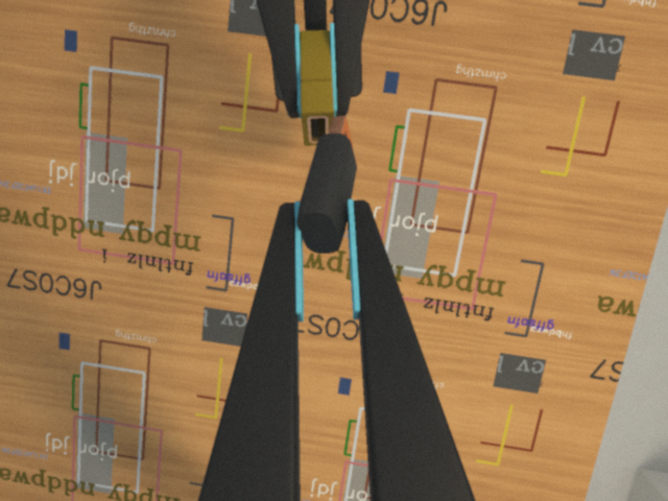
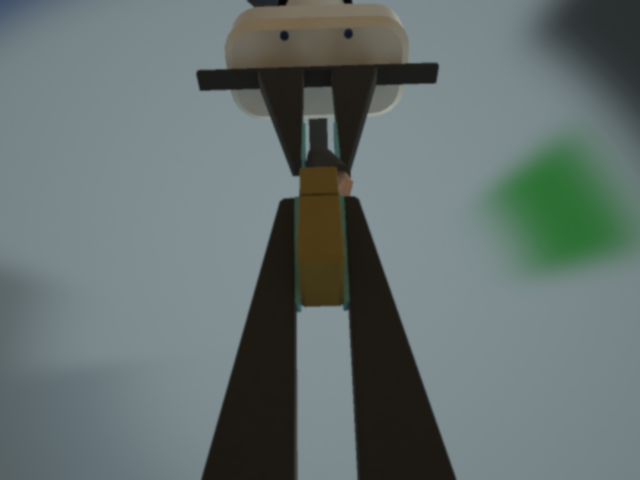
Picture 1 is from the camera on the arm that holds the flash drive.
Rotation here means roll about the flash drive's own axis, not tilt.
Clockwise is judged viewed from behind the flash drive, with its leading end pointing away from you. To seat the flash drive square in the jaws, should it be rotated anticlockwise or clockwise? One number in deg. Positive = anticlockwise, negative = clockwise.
-12.9
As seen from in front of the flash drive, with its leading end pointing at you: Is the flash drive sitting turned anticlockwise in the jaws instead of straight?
No
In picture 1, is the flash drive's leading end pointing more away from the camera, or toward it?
Away
